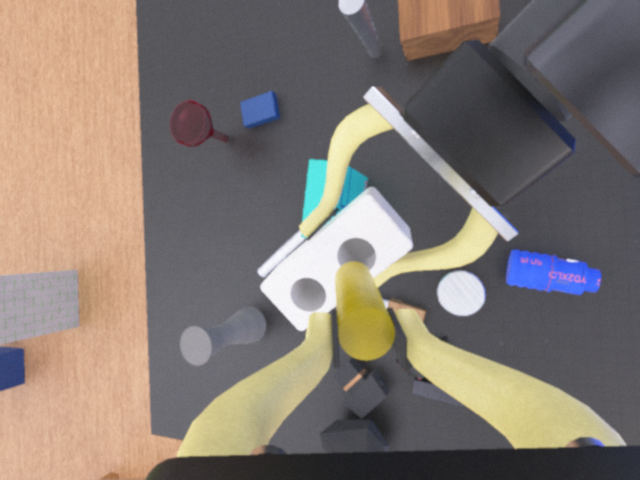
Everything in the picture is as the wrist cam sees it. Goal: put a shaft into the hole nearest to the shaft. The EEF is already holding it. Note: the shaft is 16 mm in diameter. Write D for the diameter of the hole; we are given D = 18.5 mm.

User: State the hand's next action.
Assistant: Tilt the shaft's back end 8° to the left and 7° further from the camera, pivoting on its tip. Shift the shaft 1.5 mm to the left and 3.7 mm nearer to the camera. Then guide it straight in.
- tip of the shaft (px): (353, 279)
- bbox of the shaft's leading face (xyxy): [334, 261, 372, 297]
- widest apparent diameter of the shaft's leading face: 38 px
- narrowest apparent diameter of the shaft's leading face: 36 px
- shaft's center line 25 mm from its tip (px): (358, 300)
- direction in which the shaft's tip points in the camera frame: [0.02, -0.18, 0.98]
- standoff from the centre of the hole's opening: 19.2 mm
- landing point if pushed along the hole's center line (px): (357, 264)
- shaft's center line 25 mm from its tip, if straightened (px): (346, 305)
